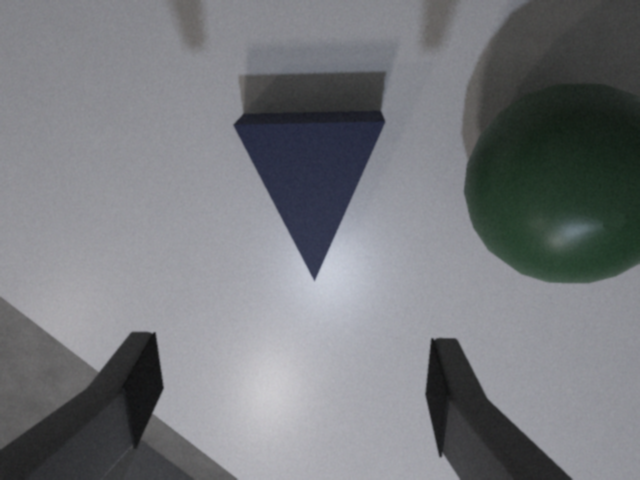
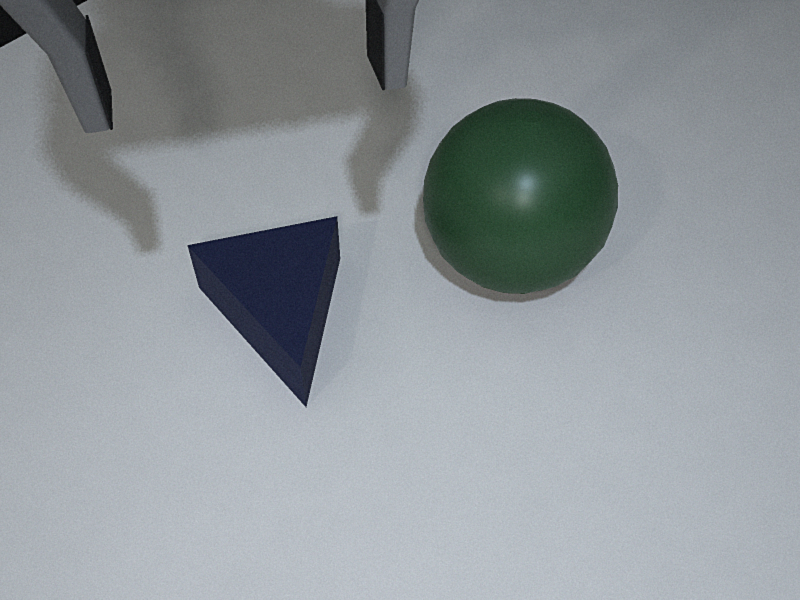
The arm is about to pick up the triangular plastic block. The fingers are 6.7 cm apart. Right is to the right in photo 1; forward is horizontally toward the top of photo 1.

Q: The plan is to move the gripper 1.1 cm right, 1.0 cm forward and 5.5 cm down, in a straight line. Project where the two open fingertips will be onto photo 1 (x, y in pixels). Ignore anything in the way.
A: (239, 238) and (438, 241)

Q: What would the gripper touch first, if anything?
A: Nothing

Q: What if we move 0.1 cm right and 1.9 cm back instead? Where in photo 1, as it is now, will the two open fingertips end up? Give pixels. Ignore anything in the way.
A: (171, 419) and (424, 426)

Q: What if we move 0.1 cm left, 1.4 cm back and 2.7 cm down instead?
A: (188, 344) and (405, 349)

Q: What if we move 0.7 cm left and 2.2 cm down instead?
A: (159, 313) and (390, 317)

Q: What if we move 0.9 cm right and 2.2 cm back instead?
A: (202, 427) and (454, 434)
